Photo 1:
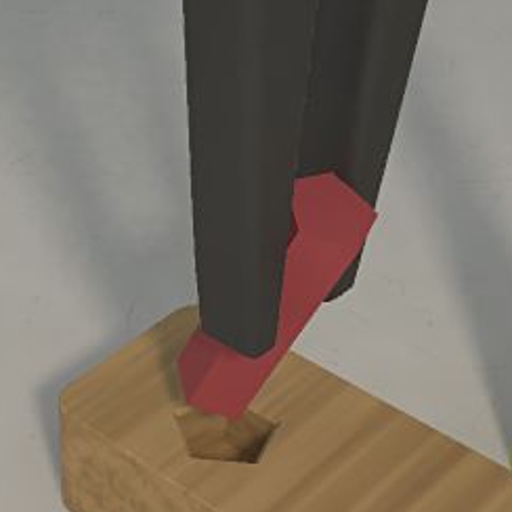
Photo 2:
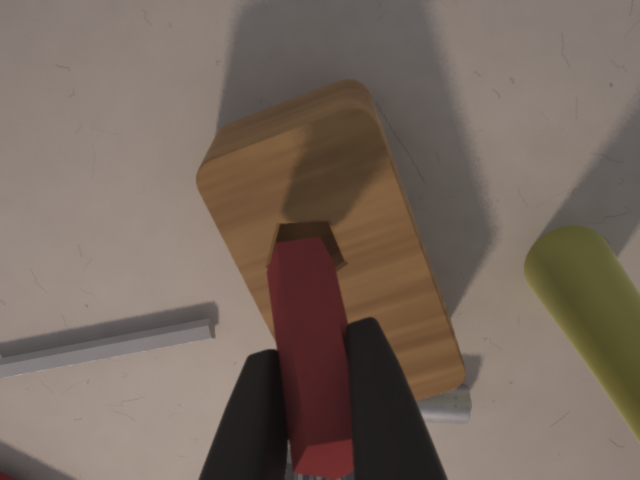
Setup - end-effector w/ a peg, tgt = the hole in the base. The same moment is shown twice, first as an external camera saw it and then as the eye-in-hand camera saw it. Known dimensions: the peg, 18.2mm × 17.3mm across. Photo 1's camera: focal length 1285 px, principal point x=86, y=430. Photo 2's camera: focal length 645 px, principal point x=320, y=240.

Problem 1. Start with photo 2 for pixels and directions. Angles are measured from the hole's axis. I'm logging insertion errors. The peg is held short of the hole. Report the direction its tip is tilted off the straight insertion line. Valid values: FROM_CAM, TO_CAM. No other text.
TO_CAM

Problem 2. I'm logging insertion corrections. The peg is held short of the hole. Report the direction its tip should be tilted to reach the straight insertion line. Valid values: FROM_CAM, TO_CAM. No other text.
FROM_CAM

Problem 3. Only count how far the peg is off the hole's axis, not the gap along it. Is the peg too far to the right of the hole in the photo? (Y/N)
N

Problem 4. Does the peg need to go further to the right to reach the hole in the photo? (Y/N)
Y

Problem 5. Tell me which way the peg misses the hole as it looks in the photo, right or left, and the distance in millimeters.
Left, 1.5 millimeters

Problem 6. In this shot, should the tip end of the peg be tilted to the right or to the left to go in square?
It should be tilted to the right.

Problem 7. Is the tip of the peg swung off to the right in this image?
No.

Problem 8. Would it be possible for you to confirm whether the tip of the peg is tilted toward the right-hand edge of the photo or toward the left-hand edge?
It is tilted toward the left-hand edge.

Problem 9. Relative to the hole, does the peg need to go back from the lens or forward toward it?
Back from the lens, 3.4 mm.

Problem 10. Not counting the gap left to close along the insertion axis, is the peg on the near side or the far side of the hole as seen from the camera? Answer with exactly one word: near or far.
near

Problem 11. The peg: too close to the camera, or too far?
Too close
